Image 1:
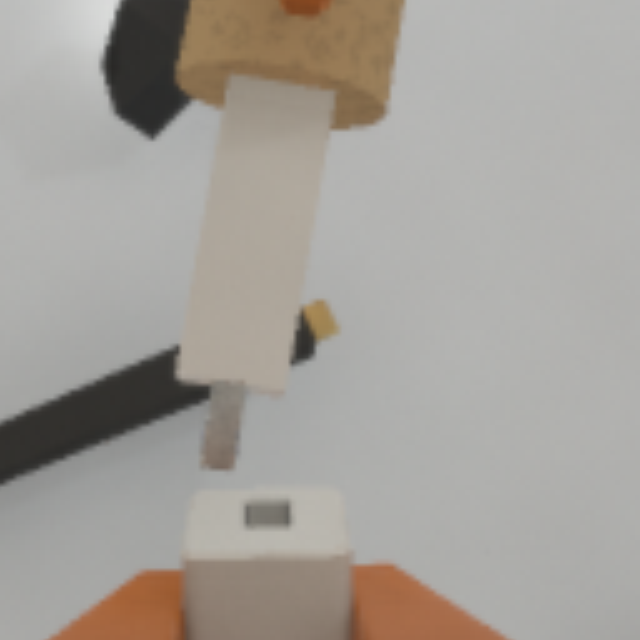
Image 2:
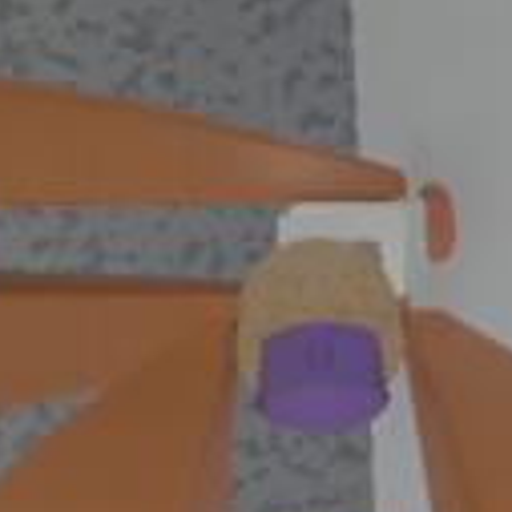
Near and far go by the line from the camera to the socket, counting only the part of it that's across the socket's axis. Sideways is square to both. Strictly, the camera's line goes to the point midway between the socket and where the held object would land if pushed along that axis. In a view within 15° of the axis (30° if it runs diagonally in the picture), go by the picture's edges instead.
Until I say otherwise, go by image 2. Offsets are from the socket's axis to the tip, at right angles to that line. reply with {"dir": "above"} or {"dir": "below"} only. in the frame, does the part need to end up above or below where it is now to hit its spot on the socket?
{"dir": "below"}

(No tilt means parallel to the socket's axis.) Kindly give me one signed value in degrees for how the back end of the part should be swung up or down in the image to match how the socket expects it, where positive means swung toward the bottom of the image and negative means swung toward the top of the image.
-17°

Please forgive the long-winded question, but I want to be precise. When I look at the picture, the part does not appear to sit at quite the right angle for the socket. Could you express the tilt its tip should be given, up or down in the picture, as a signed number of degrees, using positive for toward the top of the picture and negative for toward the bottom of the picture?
-17°

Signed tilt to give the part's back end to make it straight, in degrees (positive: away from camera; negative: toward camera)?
+11°

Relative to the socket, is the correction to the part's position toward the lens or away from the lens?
Toward the lens

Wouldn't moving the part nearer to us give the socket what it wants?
Yes

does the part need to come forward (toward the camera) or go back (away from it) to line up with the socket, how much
forward, 3.5 mm
